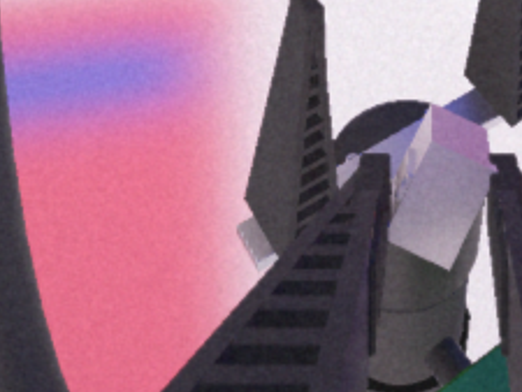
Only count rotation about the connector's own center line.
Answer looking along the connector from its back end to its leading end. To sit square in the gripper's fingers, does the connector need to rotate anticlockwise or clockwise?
Anticlockwise
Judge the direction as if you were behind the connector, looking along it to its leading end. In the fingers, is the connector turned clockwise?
Yes
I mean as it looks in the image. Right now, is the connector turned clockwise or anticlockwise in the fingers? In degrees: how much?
26° clockwise
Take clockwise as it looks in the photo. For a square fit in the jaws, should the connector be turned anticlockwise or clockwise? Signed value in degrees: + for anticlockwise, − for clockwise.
+26
